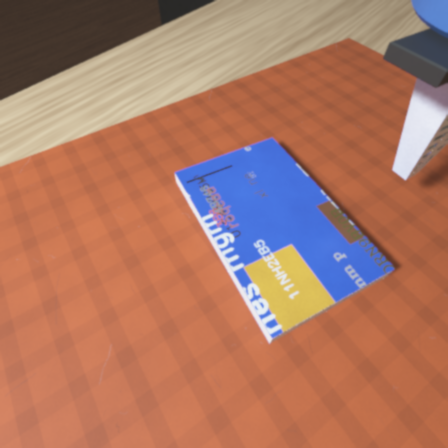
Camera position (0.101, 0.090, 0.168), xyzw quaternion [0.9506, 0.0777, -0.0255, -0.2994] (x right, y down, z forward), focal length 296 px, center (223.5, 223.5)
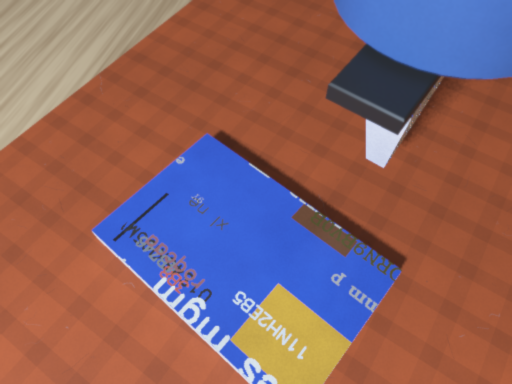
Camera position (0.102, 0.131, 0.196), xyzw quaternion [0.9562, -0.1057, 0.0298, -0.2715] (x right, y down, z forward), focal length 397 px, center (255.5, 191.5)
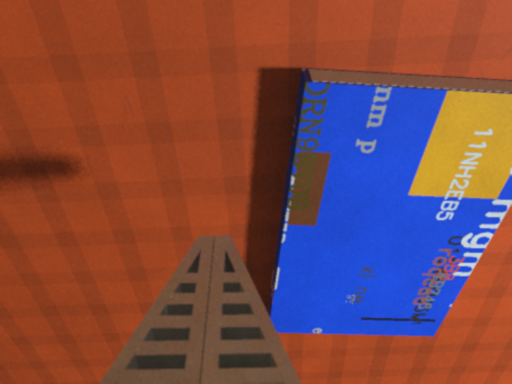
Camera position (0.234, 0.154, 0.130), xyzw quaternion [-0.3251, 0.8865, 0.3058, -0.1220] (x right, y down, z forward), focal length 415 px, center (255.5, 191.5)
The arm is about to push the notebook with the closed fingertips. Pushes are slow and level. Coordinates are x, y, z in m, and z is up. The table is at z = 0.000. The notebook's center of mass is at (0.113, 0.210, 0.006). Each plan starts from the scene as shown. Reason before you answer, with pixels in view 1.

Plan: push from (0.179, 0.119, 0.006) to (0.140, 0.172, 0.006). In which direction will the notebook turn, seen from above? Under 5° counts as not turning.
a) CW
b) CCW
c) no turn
Center of mass: (271, 219)
Path: (395, 388) to (312, 278)
Looking along the push, its line passes 0.001 m left of the center of mass.
That leaves almost no lever to turn it.
Answer: c

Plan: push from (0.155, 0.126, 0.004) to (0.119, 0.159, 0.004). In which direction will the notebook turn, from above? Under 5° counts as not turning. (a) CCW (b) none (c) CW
Center of mass: (271, 219)
Path: (342, 365) to (275, 293)
Looking along the push, its line passes 0.033 m left of the center of mass.
Pushing on the left turns it clockwise.
Answer: c

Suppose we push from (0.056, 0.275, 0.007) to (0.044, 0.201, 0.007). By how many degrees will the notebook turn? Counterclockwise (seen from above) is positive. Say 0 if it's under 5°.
Center of mass: (271, 219)
Path: (206, 146) to (168, 216)
Looking along the push, its line passes 0.067 m right of the center of mass.
Pushing on the right turns it counterclockwise.
Answer: 27

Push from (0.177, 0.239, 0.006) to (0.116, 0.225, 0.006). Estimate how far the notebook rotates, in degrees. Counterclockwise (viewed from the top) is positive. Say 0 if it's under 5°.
Center of mass: (271, 219)
Path: (364, 199) to (276, 203)
Looking along the push, its line passes 0.014 m right of the center of mass.
Pushing on the right turns it counterclockwise.
Answer: 12
